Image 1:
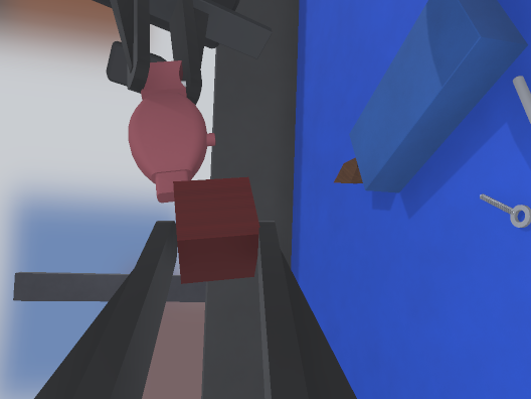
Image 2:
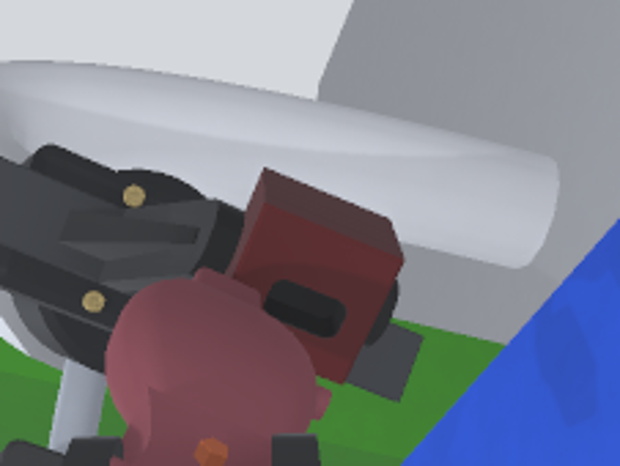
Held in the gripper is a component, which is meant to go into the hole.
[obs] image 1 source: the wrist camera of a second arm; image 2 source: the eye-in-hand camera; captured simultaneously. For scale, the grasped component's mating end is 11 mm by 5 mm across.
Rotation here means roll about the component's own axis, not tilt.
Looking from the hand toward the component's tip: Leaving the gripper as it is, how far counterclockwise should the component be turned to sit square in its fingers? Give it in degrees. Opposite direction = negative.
26
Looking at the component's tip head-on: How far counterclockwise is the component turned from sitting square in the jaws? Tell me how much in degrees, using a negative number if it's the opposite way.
26
